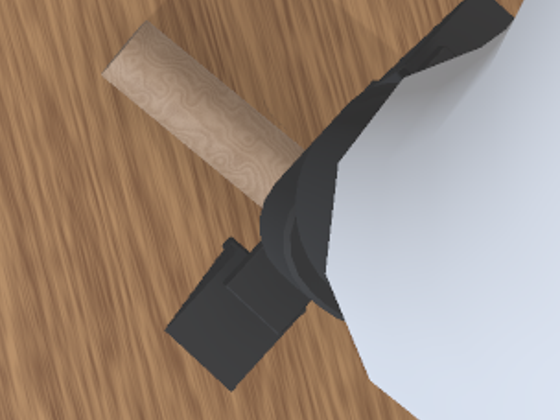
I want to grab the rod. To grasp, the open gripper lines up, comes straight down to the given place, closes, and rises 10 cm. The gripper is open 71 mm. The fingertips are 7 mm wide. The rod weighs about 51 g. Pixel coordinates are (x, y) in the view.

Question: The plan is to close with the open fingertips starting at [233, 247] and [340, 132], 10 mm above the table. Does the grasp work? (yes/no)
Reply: yes
